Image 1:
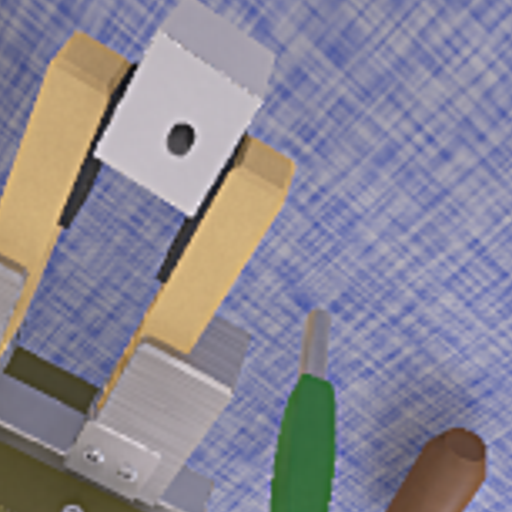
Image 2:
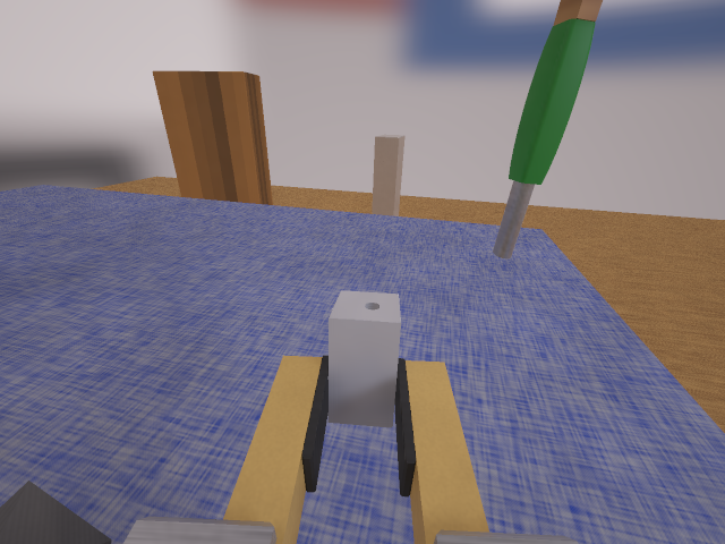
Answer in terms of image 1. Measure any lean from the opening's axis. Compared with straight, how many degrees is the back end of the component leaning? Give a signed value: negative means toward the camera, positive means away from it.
+10°
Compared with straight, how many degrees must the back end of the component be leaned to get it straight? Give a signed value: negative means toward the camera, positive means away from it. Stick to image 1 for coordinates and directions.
-10°
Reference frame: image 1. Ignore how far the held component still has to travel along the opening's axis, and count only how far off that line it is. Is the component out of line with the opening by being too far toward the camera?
No
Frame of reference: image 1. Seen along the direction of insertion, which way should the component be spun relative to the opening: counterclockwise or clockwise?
It should be spun clockwise.
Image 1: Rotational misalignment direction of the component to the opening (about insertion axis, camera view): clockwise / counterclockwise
counterclockwise
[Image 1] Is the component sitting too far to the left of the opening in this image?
No
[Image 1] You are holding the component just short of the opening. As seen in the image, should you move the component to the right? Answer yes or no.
No
